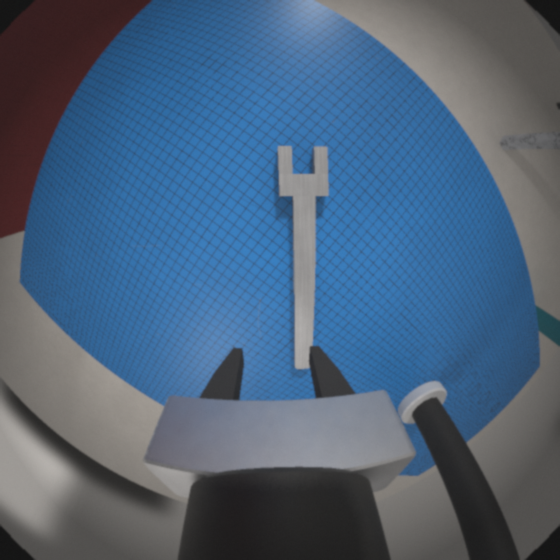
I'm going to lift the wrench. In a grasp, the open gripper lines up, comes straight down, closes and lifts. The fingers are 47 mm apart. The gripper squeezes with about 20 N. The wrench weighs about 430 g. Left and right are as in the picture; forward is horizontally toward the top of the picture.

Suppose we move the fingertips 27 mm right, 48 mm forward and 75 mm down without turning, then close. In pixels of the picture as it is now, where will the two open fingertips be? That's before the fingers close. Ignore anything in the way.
(278, 261) and (328, 260)

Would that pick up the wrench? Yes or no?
Yes
